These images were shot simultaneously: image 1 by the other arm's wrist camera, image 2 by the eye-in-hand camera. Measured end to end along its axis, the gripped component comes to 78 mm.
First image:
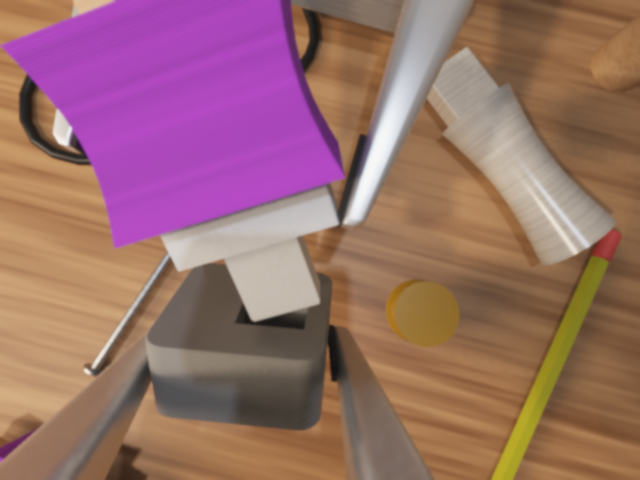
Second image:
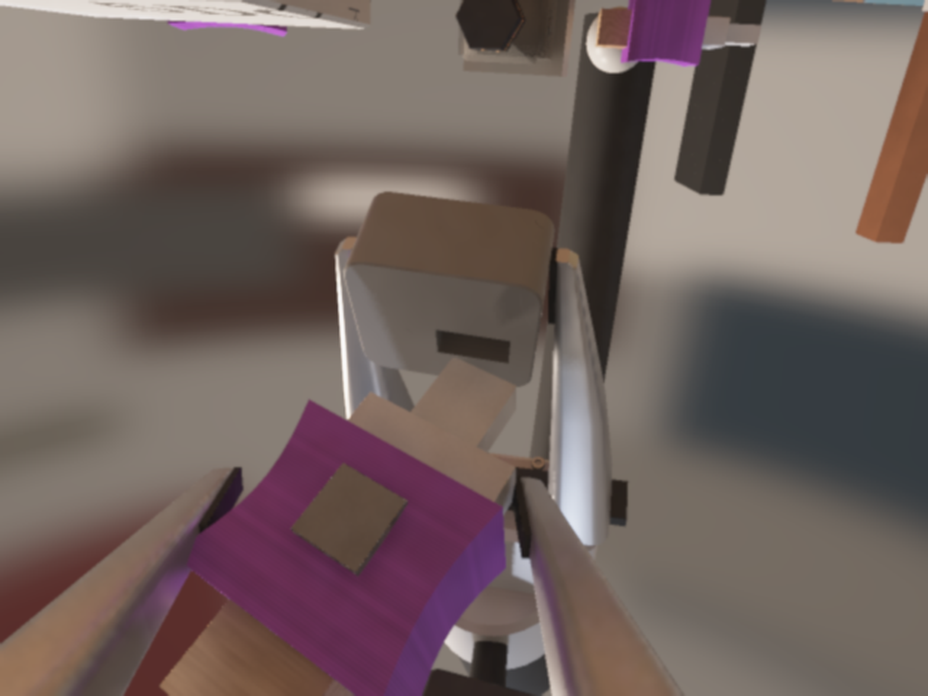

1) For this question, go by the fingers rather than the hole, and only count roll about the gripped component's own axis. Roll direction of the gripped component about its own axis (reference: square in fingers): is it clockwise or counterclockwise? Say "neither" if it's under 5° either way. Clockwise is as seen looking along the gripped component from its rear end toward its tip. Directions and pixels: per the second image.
counterclockwise
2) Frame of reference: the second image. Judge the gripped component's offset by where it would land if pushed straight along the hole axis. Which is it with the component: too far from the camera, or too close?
Too far from the camera, 2.9 mm.
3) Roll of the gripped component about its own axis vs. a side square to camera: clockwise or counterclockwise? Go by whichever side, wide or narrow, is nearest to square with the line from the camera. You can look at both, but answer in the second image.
counterclockwise
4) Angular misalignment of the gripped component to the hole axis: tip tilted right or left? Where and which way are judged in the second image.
right
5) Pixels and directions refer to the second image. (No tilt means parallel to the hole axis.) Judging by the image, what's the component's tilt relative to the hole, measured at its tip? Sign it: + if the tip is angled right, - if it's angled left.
21°
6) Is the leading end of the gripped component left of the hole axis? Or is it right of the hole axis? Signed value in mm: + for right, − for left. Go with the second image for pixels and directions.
4.5
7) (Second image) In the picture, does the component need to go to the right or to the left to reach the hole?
It needs to go to the left.
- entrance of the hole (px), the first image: [272, 315]
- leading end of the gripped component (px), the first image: [287, 303]
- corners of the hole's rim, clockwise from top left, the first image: [243, 301], [307, 307], [304, 329], [234, 323]
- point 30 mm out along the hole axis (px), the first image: [273, 199]
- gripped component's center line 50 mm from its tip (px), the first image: [197, 81]
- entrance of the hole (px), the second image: [472, 346]
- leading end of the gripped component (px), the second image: [485, 381]
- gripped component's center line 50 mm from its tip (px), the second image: [342, 582]
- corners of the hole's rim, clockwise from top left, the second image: [435, 329], [510, 341], [508, 363], [437, 352]
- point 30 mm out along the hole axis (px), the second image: [443, 472]
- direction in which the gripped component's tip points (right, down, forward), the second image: [0.53, -0.69, 0.49]
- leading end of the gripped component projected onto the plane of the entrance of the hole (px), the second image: [490, 358]
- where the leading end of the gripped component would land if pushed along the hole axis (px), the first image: [287, 325]
